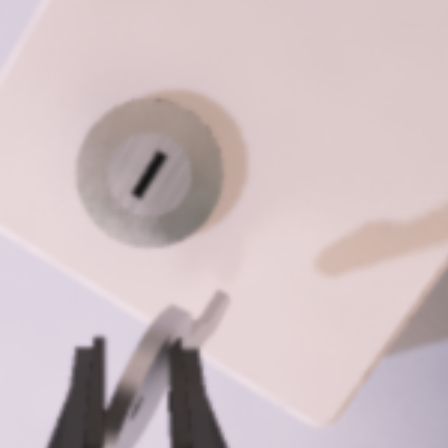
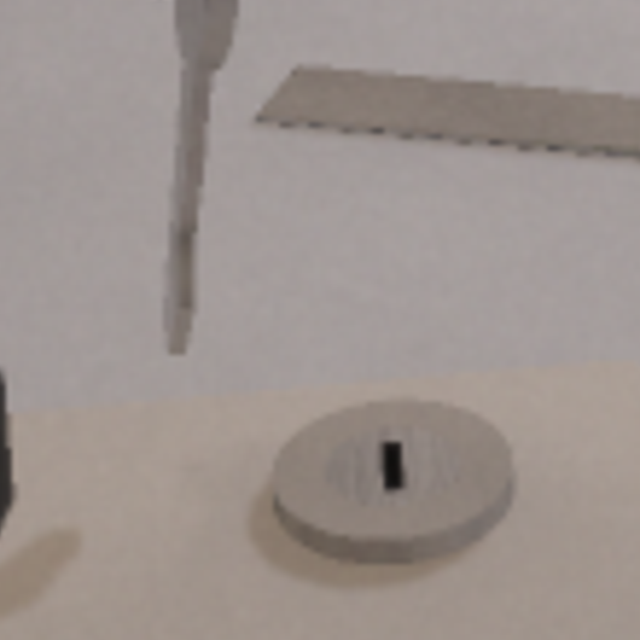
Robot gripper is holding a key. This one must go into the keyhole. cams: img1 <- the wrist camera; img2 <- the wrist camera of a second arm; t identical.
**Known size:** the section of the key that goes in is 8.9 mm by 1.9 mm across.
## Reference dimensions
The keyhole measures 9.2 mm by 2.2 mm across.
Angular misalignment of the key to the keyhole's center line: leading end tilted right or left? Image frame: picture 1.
right

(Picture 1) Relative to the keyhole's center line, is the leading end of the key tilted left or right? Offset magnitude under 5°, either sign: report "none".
right

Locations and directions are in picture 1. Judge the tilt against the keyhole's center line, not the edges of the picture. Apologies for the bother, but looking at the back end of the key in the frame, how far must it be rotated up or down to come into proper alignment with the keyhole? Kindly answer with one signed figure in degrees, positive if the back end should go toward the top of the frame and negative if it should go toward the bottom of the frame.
+5°

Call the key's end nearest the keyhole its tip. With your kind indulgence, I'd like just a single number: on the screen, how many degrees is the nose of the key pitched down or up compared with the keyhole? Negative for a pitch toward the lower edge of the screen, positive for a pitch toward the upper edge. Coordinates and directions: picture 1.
+5°

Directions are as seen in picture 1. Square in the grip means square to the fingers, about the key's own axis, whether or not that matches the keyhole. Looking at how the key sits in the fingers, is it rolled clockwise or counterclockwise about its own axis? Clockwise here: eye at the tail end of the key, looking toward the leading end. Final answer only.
clockwise

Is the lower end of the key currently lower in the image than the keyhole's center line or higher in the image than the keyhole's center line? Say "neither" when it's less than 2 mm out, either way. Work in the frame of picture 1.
lower

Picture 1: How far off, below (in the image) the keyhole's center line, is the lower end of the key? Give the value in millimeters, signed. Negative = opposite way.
21
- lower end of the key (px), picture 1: (223,302)
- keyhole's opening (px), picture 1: (149,175)
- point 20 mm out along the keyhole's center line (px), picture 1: (144,186)
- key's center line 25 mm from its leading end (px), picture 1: (182,346)
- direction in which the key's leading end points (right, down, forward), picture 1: [0.32, -0.33, 0.89]
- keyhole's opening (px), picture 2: (392,466)
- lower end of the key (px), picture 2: (175,351)
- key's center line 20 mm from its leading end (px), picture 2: (189,173)
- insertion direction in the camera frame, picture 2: [0.05, 0.82, 0.57]
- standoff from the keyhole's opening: 10 mm
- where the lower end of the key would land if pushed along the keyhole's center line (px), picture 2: (187,429)
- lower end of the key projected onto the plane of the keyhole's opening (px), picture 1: (222,292)

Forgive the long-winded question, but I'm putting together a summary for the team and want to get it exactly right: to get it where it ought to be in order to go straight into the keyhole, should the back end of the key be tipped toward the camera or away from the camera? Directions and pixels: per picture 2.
Toward
